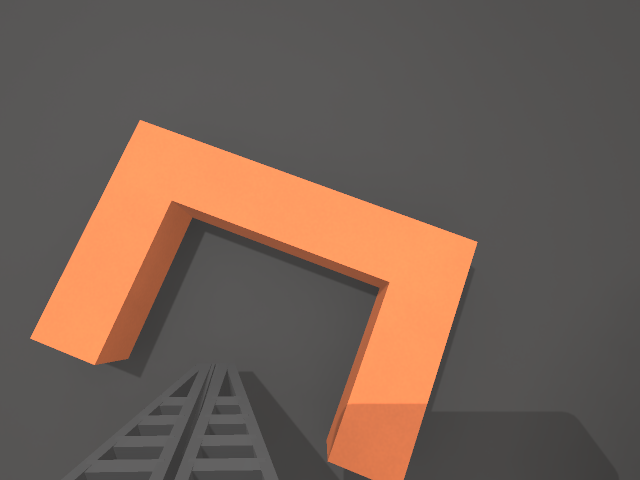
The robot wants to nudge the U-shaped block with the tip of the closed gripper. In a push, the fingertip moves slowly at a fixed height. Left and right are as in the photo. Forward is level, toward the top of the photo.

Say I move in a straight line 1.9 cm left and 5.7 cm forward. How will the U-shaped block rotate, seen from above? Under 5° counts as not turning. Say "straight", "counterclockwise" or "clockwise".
clockwise

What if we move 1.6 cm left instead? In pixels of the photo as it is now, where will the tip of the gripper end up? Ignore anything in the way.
(153, 379)
